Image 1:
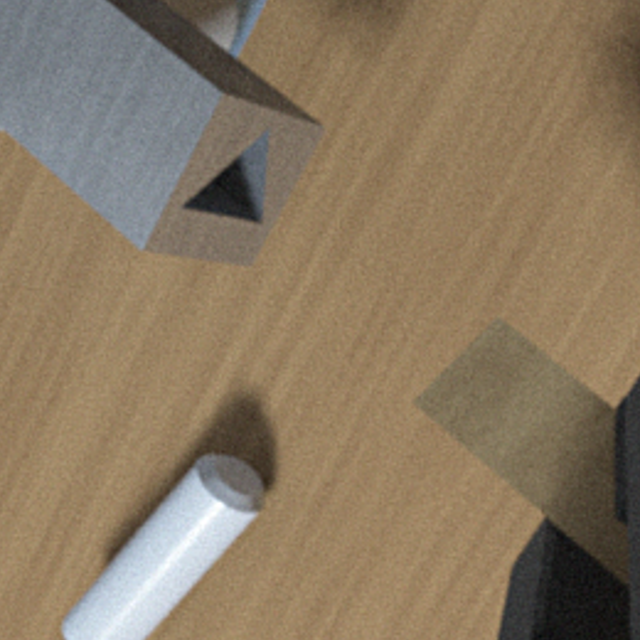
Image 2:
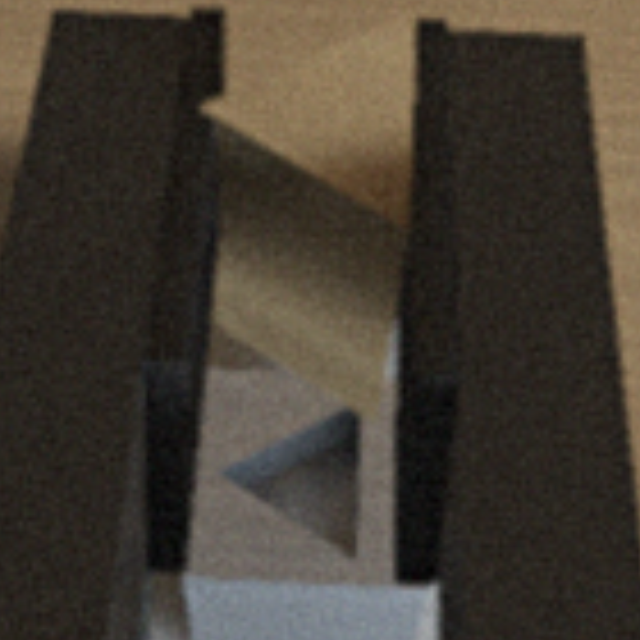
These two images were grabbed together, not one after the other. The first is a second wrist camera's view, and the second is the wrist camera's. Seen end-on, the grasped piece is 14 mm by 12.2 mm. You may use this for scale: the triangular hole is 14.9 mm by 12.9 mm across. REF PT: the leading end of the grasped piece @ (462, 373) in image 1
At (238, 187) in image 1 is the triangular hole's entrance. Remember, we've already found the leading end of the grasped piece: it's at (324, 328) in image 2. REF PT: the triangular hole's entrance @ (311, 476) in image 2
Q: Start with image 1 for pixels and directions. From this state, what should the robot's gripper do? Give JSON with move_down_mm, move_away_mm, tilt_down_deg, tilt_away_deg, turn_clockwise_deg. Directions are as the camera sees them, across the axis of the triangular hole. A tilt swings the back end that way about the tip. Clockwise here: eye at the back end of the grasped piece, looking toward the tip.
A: {"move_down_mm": -0.1, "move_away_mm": -0.1, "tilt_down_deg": 0, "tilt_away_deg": 0, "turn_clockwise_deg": 0}
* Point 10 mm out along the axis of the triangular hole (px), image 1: (290, 230)
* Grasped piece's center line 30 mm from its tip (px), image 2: (337, 163)
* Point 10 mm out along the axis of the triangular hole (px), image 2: (314, 445)
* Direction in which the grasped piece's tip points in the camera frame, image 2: [-0.02, 0.39, 0.92]
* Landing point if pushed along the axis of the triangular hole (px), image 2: (313, 476)
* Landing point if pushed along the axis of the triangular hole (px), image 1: (237, 188)

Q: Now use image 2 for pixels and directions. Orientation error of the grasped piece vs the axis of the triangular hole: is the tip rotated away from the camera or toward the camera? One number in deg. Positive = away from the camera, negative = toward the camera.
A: 0
